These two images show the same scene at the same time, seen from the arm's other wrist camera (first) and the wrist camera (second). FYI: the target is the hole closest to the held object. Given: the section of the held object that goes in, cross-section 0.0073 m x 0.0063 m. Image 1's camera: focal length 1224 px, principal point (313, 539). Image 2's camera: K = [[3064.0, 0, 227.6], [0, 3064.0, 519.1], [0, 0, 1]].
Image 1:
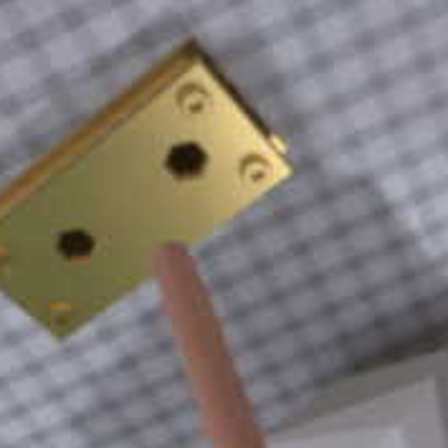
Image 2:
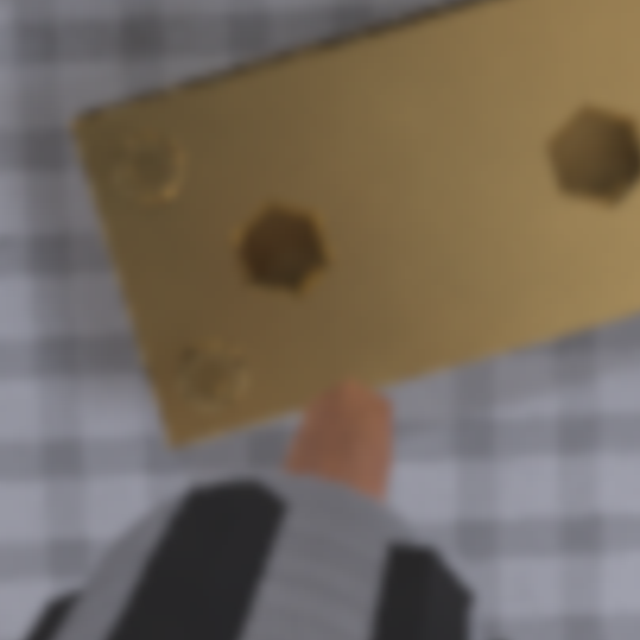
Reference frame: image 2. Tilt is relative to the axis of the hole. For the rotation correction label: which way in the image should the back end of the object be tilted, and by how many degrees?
Right, 5°
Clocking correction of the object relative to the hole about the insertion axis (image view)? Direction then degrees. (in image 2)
CCW 14 deg
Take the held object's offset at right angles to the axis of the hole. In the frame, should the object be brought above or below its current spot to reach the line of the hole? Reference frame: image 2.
Above
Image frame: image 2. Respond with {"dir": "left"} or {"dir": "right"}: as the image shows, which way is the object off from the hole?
{"dir": "right"}
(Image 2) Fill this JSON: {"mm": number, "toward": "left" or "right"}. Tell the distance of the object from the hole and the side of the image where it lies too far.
{"mm": 4.8, "toward": "right"}
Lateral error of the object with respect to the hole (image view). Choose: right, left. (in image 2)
Right
